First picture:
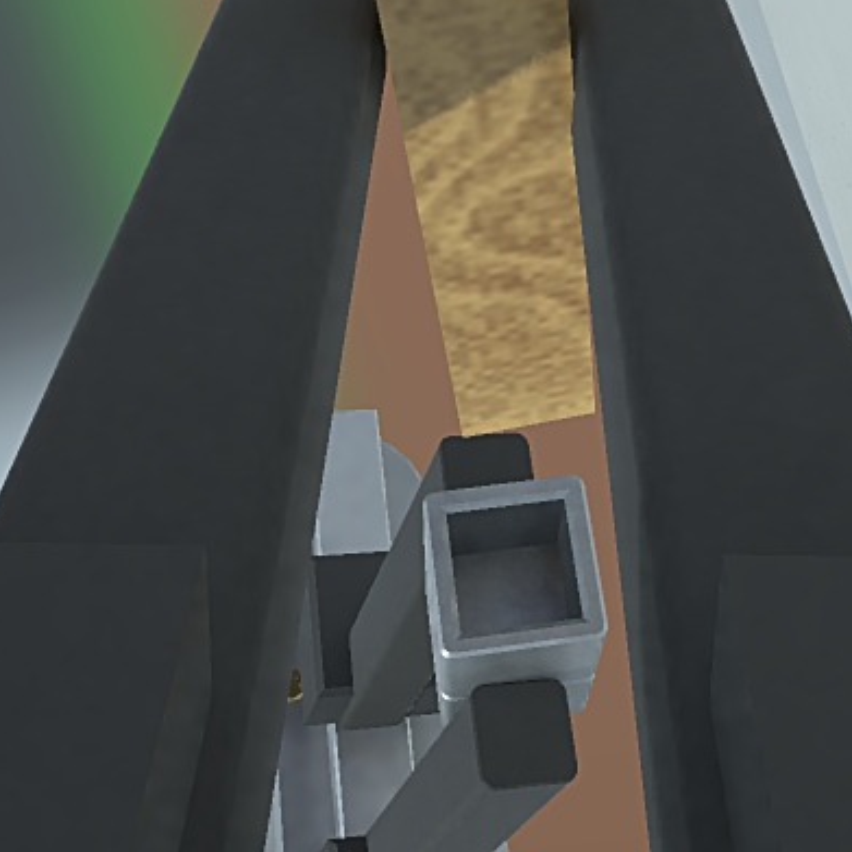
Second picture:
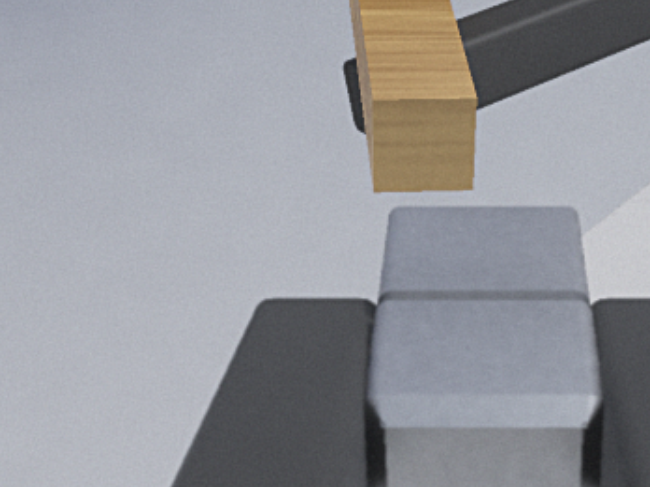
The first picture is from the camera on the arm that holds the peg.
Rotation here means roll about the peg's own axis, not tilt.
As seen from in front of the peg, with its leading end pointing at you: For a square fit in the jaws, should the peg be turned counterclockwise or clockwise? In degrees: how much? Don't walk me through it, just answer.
10 deg counterclockwise
